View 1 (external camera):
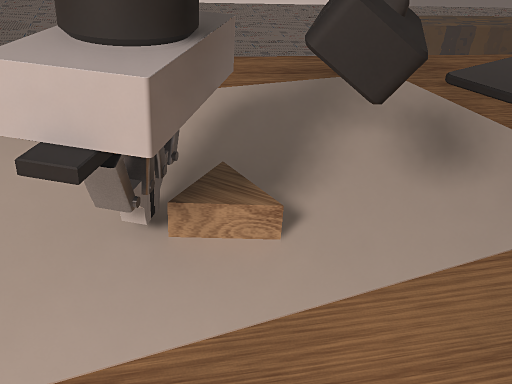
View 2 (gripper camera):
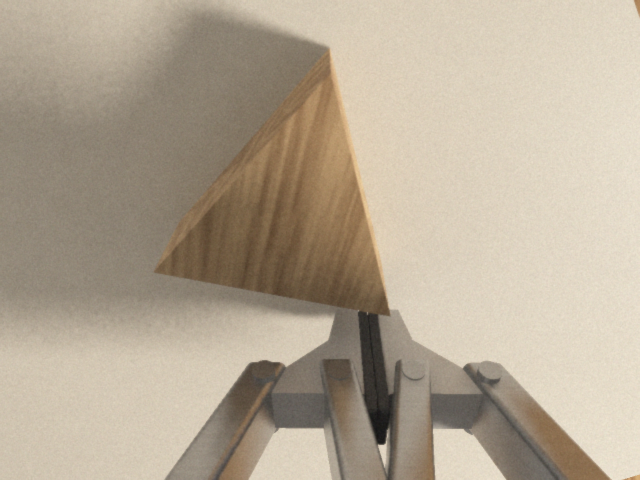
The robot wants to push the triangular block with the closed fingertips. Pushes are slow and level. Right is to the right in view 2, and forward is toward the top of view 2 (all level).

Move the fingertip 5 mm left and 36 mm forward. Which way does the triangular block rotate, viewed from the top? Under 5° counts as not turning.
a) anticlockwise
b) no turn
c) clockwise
a

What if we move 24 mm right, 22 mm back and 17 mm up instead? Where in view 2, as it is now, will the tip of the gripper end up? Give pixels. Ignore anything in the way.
(464, 444)

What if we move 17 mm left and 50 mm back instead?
(300, 438)
